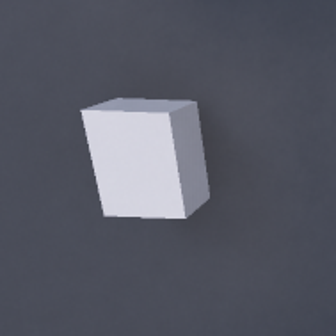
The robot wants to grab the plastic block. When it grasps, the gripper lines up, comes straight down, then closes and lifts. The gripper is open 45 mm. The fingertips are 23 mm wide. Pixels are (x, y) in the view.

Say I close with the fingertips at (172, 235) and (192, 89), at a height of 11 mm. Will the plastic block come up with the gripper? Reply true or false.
true
